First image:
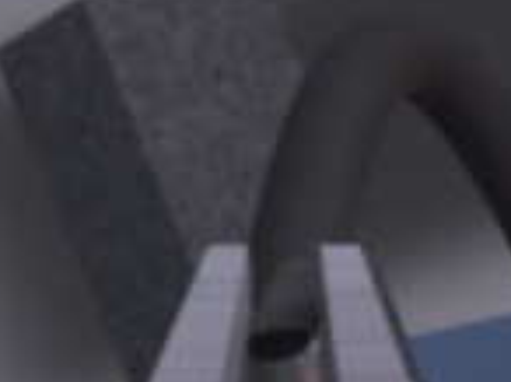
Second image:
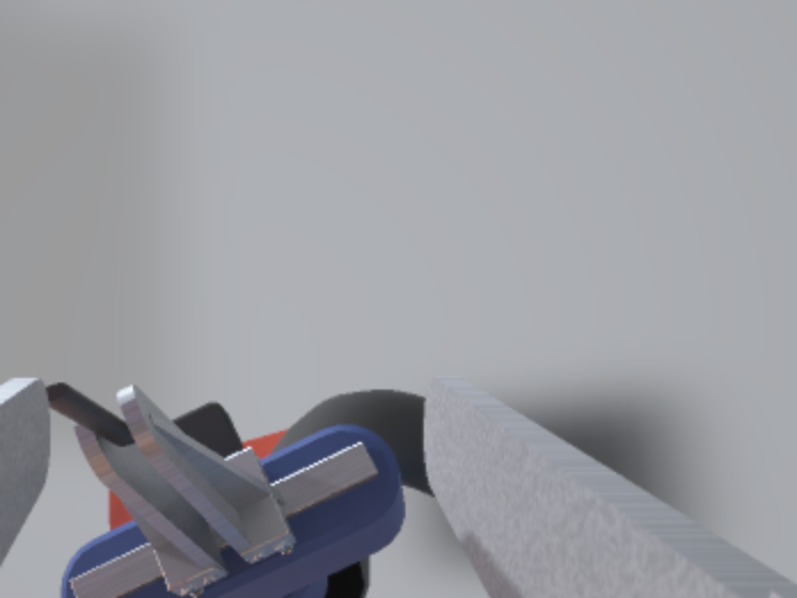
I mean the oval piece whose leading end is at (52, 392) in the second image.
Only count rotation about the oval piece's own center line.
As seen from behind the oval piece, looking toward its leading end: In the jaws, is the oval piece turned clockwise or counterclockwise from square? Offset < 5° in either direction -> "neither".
Counterclockwise

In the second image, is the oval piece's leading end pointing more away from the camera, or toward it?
Toward

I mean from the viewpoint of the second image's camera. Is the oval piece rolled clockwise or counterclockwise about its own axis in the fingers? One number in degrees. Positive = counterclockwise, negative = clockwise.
-10
